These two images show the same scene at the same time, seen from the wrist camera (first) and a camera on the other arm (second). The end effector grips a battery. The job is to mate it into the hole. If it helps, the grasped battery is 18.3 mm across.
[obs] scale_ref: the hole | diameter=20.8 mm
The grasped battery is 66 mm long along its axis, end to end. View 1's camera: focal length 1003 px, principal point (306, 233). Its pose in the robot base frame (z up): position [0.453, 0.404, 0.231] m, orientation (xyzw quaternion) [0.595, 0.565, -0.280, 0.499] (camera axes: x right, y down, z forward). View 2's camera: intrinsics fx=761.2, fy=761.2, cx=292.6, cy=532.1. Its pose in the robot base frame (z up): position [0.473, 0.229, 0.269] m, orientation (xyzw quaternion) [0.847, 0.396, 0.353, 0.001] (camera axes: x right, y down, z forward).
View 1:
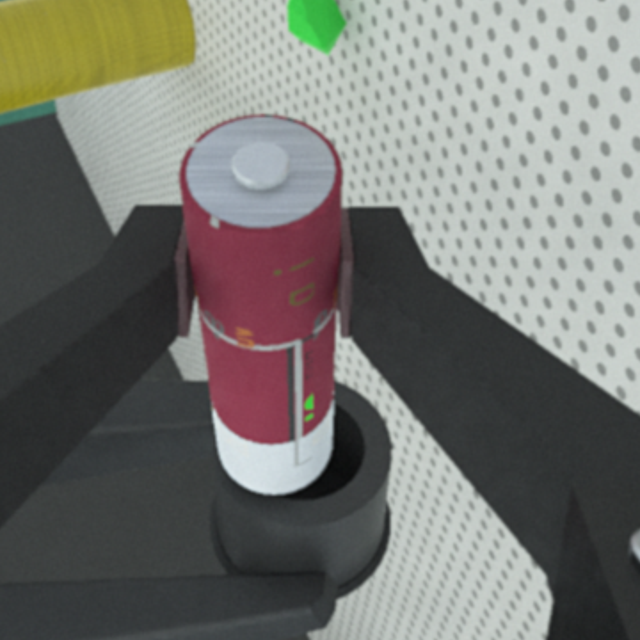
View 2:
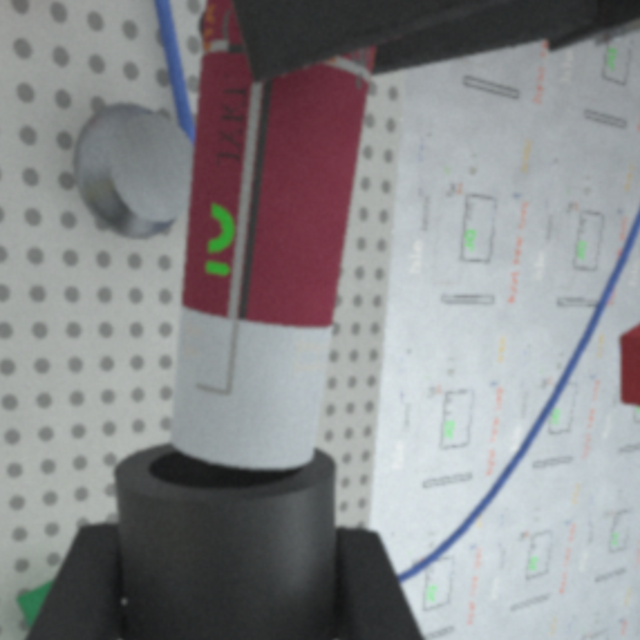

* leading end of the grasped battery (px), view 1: (275, 441)
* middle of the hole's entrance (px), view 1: (302, 445)
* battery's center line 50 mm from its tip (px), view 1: (265, 252)
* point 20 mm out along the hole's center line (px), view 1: (304, 368)
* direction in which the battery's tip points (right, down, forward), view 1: [0.00, 0.63, 0.78]
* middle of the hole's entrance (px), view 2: (226, 464)
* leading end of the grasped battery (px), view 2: (241, 448)
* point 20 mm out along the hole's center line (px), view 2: (220, 310)
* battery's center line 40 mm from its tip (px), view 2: (283, 95)
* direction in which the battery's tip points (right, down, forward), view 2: [-0.14, 0.92, 0.36]
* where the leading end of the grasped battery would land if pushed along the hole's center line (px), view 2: (242, 473)
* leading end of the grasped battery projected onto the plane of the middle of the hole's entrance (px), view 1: (275, 453)
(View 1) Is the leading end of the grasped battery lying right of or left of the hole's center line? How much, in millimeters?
left, 4 mm
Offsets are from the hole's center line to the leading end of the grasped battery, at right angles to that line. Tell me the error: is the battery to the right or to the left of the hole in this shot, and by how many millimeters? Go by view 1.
To the left, 4 millimeters
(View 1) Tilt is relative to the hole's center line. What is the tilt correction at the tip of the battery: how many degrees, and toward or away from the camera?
8.1° toward the camera
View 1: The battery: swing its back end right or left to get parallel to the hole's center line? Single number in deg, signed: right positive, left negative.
1.0
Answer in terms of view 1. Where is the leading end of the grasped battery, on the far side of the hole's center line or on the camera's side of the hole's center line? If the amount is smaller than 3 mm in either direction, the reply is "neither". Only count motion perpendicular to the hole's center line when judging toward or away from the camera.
neither
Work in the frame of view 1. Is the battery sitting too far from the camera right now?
No
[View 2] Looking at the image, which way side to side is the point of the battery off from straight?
Left
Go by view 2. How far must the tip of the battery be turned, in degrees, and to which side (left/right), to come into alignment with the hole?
8.2 degrees, right
